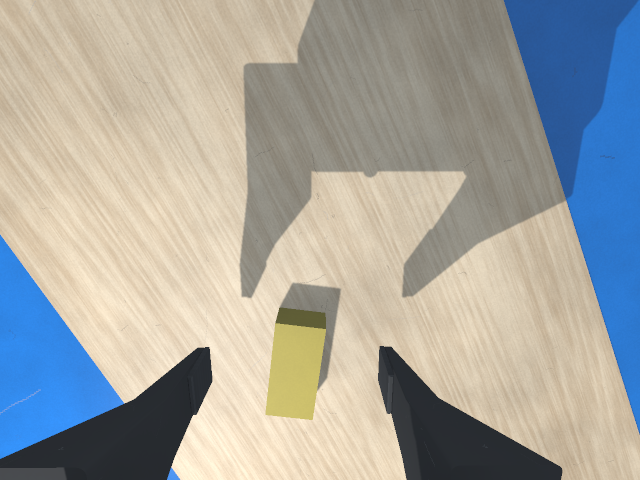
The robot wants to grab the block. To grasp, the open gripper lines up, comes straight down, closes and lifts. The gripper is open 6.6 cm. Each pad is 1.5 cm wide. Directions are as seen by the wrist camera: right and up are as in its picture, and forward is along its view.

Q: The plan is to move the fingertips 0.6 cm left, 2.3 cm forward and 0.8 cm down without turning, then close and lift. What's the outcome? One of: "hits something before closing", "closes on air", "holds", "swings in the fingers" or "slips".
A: holds

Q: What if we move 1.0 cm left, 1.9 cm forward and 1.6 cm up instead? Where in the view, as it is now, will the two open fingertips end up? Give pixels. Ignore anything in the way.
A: (203, 313) and (349, 313)

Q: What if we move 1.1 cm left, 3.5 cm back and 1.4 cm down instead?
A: (133, 455) and (359, 454)
